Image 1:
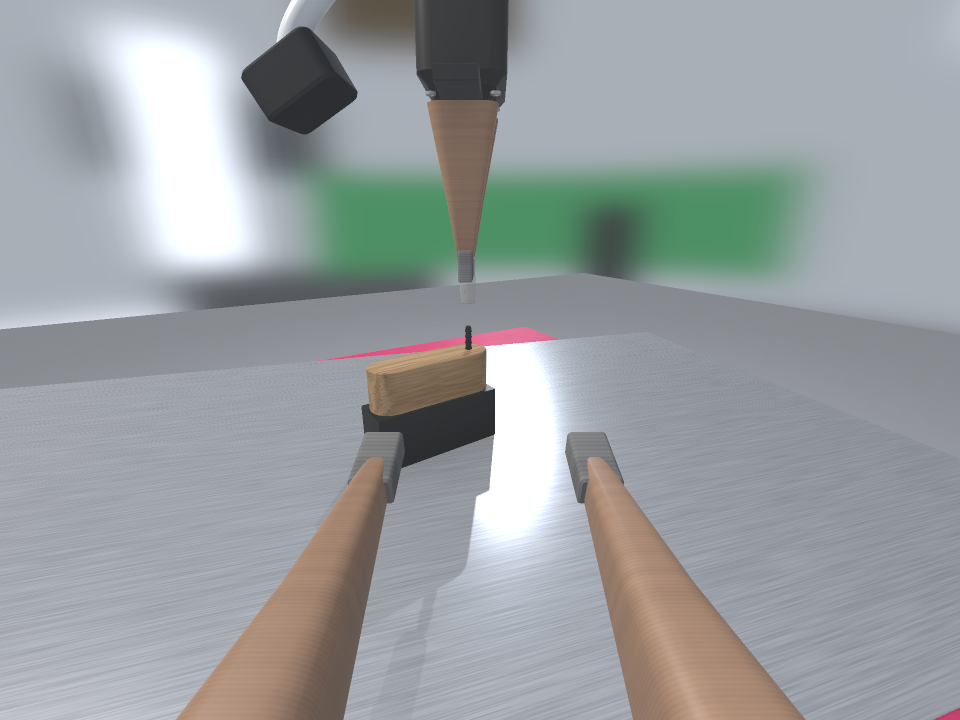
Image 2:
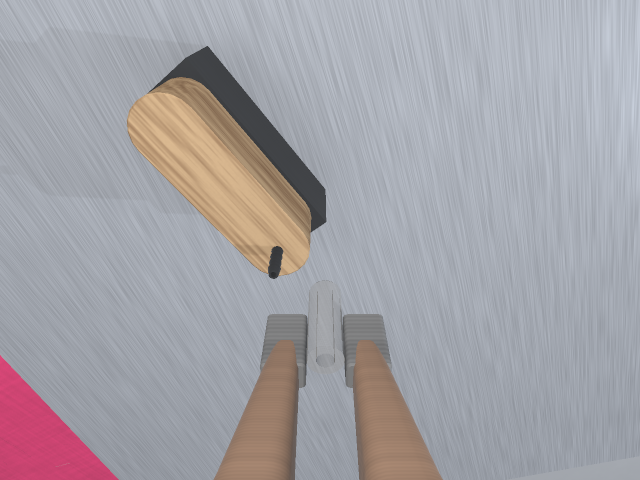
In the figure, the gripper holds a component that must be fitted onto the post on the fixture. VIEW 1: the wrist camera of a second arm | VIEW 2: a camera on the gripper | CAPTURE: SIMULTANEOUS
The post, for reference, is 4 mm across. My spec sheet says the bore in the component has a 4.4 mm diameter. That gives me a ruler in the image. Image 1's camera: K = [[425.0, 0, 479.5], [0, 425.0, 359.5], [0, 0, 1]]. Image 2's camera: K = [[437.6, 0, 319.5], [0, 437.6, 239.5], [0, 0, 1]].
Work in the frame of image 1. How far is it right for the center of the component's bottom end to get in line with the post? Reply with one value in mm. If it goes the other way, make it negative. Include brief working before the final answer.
Leading end at [468, 302], post at [468, 326]
Gap along the axis ≈ 10.4 mm
Pushed straight on, it lands at [468, 319]
Its miss has a component of 0.0 px left
Scale that way ≈ 1.69 px/mm
Offset = 0.0 / 1.69 = 0.0 mm
=> 0.0
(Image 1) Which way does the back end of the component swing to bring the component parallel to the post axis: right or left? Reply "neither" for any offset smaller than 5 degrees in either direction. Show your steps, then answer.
Leading end at [468, 302]
10 mm back along its center line: [467, 285]
If it were straight, that would be at [467, 285]
The difference has a component of 0.1 px left
At about 1.69 px/mm, that's 0.1 / 1.69 = 0.1 mm
Its back end leans asin(0.1 / 10) = 1° that way, so its leading end points right
=> neither
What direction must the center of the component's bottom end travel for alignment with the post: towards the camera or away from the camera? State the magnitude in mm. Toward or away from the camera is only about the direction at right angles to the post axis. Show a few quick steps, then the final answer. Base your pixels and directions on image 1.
Image 1: leading end at [468, 302], post at [468, 326]
Image 2: leading end at [324, 292], post at [273, 274]
Let g be the gap along the axis, d the offset away from image 1's camera, and s the offset to the right in image 1
s ≈ 0.0 mm
In image 1 it looks 14.1 mm out along the axis: 0.97 g + 0.25 d = 14.1
In image 2 it looks 15.3 mm across the axis (right is positive): 0.97 d + 0.25 s = 15.3
Solving: g = 10.5 mm, d = 15.8 mm
=> 15.8 mm towards
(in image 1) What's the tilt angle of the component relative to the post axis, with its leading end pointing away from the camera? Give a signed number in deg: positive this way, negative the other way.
0
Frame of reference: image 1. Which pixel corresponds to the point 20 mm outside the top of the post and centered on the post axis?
[467, 291]
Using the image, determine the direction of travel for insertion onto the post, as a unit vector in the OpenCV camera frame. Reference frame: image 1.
[0.00, 0.94, 0.33]
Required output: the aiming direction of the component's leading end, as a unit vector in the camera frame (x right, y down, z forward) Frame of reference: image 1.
[0.01, 0.94, 0.33]
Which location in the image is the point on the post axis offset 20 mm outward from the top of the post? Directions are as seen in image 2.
[266, 317]
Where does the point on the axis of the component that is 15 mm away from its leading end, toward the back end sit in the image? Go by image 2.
[325, 328]
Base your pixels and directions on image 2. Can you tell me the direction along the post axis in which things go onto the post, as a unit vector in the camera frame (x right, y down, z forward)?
[0.00, -0.51, 0.86]
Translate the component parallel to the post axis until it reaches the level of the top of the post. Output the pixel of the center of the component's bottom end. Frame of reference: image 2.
[324, 272]
